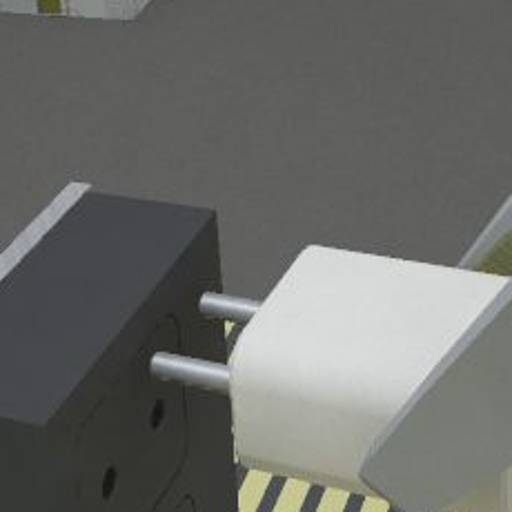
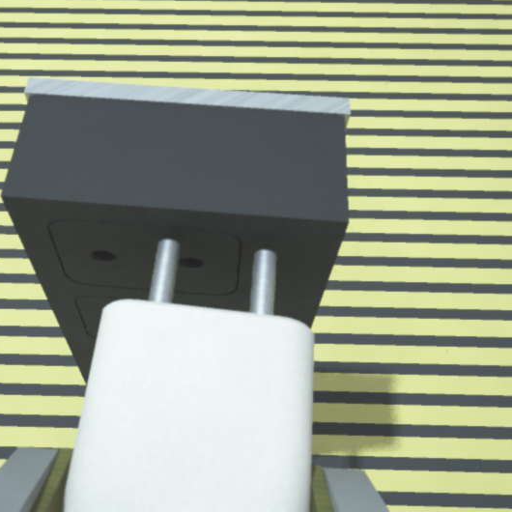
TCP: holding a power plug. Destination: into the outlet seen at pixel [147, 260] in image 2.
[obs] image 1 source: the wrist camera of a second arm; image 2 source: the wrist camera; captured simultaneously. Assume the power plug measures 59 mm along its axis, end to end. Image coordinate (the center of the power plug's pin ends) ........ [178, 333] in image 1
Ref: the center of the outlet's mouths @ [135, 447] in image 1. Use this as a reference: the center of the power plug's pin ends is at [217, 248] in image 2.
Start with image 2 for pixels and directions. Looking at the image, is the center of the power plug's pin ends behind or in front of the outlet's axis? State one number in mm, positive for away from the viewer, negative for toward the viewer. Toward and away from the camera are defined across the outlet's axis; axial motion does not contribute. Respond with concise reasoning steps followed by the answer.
Image 2: tip at [217, 248], outlet at [147, 260]
Image 1: tip at [178, 333], outlet at [135, 447]
Let g be the gap along the axis, d the offset away from image 2's camera, and s the offset to the right in image 2
s ≈ 14.0 mm
In image 2 it looks -4.2 mm out along the axis: 0.91 g + 0.42 d - 0.02 s = -4.2
In image 1 it looks -19.7 mm across the axis (down is positive): 0.81 d - 0.59 s = -19.7
Solving: g = 2.2 mm, d = -14.1 mm
So: -14.1

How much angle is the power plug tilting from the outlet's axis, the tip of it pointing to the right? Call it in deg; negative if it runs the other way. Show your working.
Tip at [217, 248]
30 mm back along its center line: [199, 404]
If it were straight, that would be at [204, 404]
The difference has a component of 5.7 px to the left
At about 5.81 px/mm, that's 5.7 / 5.81 = 1.0 mm
Its back end leans asin(1.0 / 30) = 2° that way, so its tip points to the right
So: 2
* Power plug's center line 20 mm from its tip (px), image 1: [292, 355]
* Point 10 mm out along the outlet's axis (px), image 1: [192, 460]
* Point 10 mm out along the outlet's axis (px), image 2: [141, 304]
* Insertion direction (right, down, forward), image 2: [0.09, -0.81, 0.57]
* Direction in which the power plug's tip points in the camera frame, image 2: [0.12, -0.81, 0.57]
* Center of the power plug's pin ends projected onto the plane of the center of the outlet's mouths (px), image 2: [218, 237]
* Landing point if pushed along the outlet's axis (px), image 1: [166, 330]

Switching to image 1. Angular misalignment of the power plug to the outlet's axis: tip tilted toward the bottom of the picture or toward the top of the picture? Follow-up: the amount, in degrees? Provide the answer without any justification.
Up, 1 degree

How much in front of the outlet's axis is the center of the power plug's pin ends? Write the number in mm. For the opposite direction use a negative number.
-3.7
